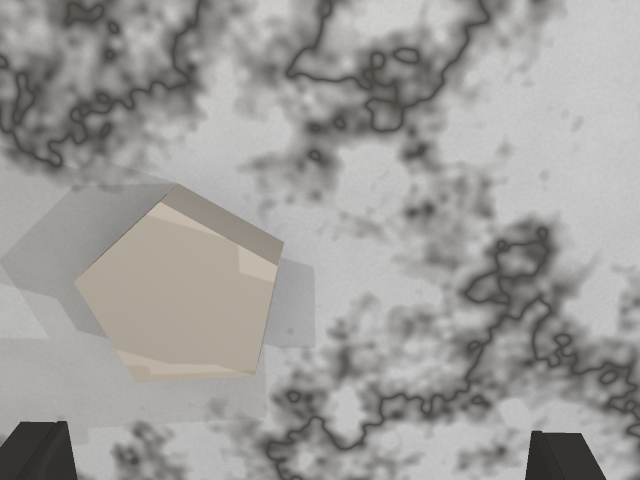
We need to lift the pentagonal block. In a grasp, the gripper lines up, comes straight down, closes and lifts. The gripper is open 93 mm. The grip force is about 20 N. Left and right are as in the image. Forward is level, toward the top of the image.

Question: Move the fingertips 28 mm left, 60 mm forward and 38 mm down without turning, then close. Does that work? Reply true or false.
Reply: false

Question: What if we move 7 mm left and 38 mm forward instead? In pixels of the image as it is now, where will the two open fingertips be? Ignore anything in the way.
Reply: [11, 303] and [508, 309]
